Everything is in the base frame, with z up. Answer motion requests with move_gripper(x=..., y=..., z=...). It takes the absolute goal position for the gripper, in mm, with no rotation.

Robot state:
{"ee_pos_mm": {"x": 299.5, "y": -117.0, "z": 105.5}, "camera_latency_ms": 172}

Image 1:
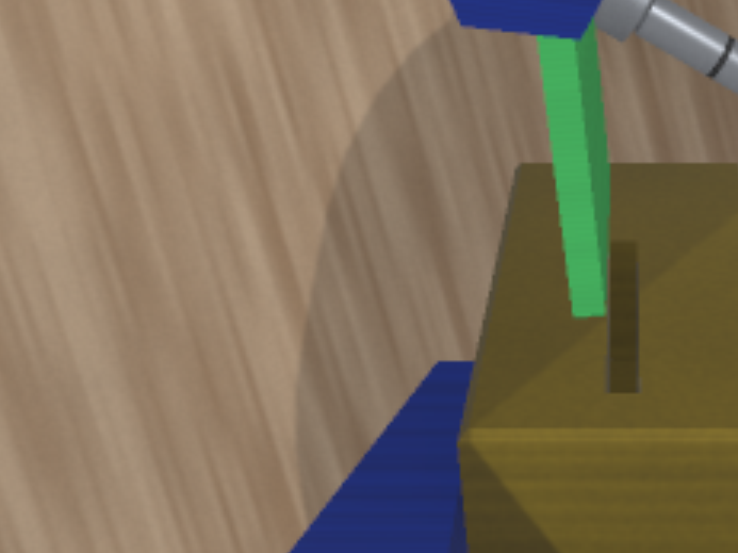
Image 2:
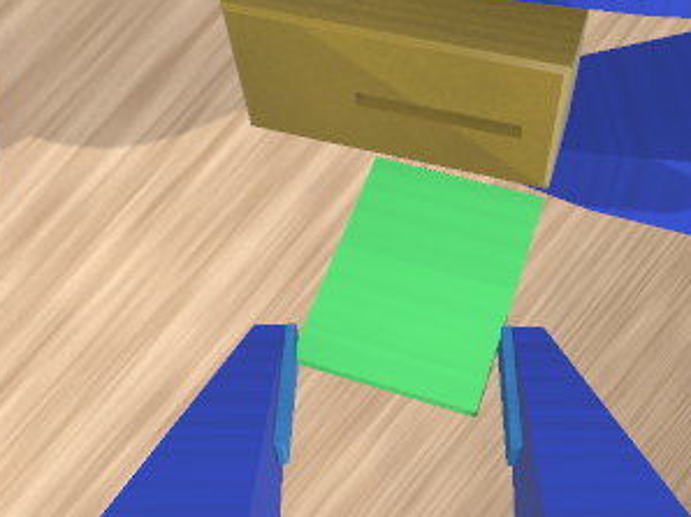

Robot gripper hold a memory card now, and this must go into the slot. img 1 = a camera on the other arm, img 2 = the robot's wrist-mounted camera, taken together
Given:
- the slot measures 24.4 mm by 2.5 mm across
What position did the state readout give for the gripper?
{"x": 299.5, "y": -117.0, "z": 105.5}
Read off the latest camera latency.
172 ms
